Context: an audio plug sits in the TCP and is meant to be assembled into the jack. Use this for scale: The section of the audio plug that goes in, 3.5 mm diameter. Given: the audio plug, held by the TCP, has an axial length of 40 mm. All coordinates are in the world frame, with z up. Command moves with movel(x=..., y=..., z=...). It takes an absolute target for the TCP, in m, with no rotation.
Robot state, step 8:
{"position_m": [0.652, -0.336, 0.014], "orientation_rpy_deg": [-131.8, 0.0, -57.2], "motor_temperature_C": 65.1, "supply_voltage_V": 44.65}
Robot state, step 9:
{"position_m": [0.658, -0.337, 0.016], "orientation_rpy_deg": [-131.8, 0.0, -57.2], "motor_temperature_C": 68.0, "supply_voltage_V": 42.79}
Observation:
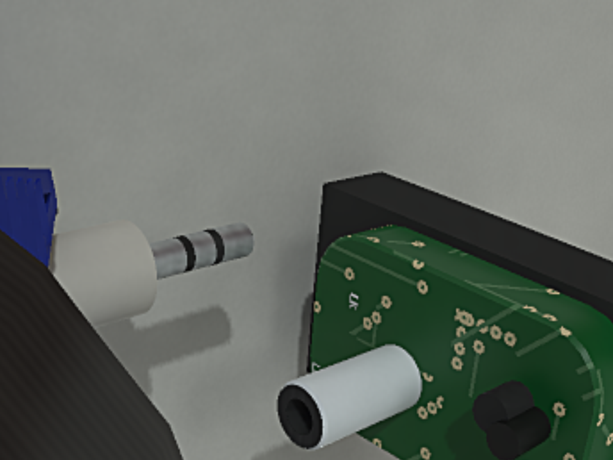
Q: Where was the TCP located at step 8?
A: [0.652, -0.336, 0.014]
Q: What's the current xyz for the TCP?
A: [0.658, -0.337, 0.016]
